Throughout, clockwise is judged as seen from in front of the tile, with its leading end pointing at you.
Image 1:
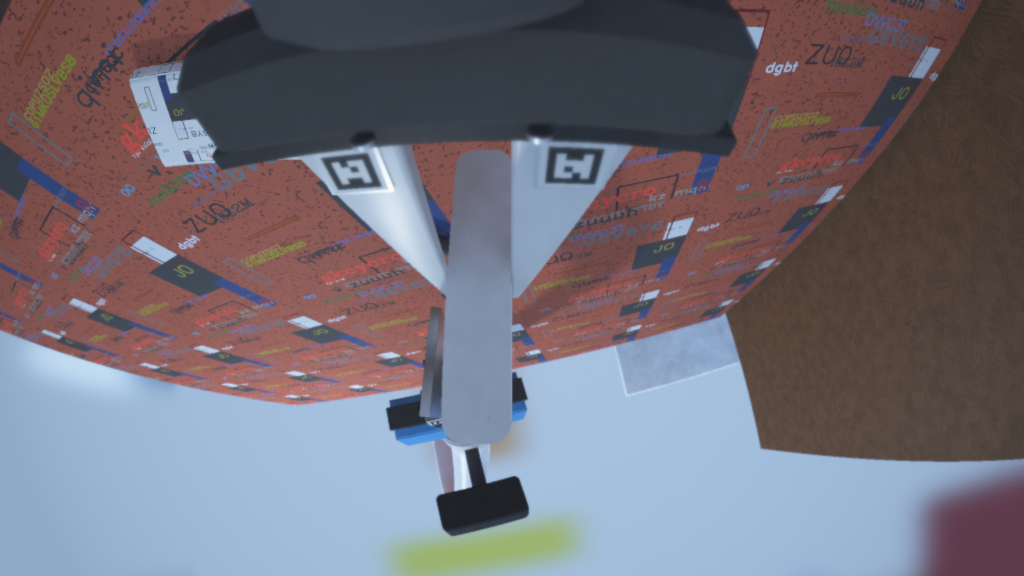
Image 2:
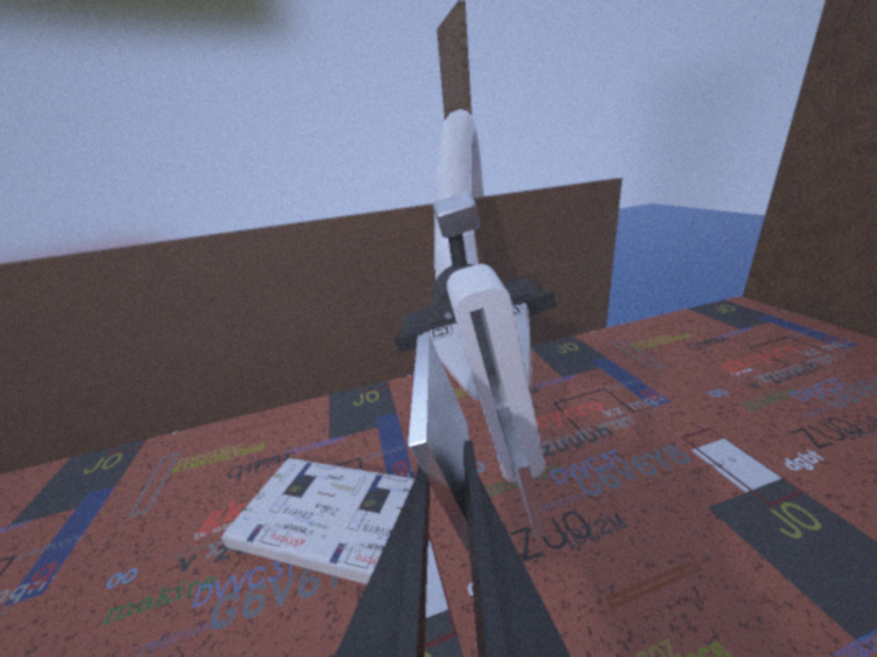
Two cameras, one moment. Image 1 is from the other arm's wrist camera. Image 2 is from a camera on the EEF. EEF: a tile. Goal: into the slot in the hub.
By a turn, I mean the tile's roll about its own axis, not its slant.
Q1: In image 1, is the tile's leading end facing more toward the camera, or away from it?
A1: Toward
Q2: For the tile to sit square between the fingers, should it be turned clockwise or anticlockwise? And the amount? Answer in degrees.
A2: 18° anticlockwise
